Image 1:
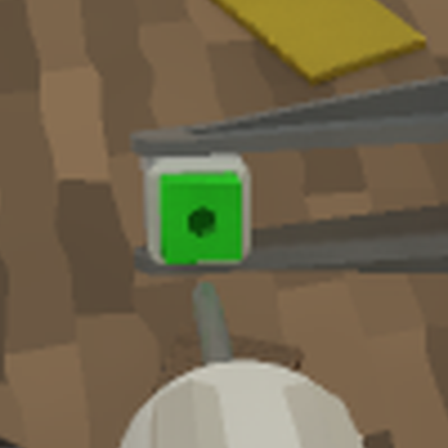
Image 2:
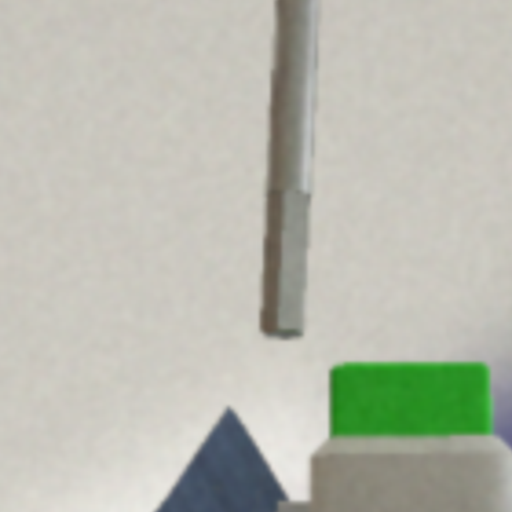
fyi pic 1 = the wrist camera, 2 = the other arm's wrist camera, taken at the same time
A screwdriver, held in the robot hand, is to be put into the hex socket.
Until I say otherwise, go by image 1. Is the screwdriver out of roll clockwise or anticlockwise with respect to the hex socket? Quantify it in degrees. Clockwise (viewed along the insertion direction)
Can't tell exactly from this view: somewhere between 14° anticlockwise and 54° anticlockwise. A closer look or another angle would help.
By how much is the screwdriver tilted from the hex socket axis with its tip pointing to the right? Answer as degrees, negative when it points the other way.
2
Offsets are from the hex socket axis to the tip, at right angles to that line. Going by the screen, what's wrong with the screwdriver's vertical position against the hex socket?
It's low
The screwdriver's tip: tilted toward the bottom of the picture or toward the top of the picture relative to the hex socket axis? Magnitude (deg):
3° down
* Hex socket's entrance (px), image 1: [202, 222]
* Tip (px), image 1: [205, 293]
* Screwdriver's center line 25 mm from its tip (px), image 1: [213, 337]
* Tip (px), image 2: [281, 335]
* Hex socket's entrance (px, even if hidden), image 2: [405, 371]
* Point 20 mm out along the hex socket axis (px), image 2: [396, 94]
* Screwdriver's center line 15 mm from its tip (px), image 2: [291, 130]
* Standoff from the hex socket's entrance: 3 mm
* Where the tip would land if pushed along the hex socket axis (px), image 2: [282, 373]
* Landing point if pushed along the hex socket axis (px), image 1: [203, 288]
